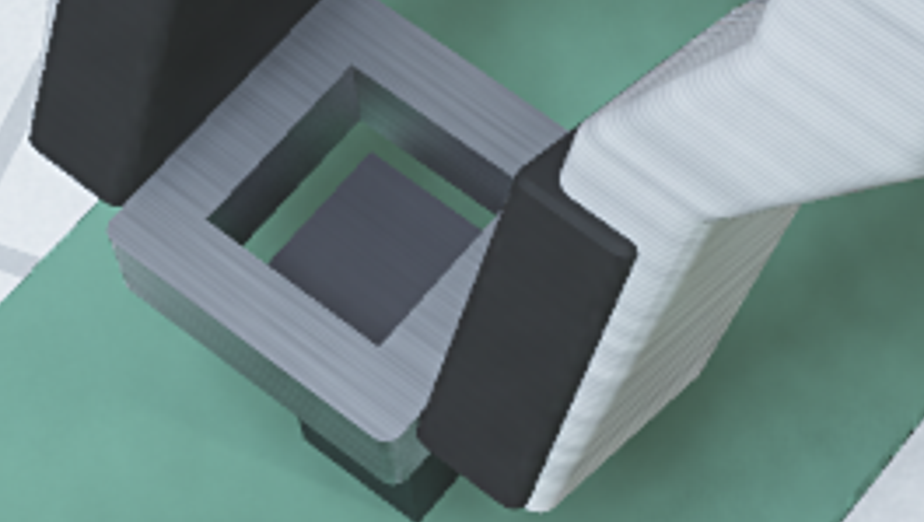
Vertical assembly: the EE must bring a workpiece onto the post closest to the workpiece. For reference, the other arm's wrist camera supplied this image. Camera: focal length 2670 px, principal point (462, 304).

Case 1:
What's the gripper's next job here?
It's lined up and straight, so slide it straight on.
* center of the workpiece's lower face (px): (373, 254)
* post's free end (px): (381, 256)
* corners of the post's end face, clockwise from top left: (370, 151), (501, 243), (392, 366), (261, 270)
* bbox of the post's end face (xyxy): [261, 151, 501, 366]
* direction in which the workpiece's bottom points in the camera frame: [0.04, 0.42, 0.90]
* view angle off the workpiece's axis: 26.6°
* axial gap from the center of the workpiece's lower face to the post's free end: 0 mm
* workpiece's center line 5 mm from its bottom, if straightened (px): (368, 224)
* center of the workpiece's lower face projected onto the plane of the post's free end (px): (373, 255)
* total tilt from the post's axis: 0.0°
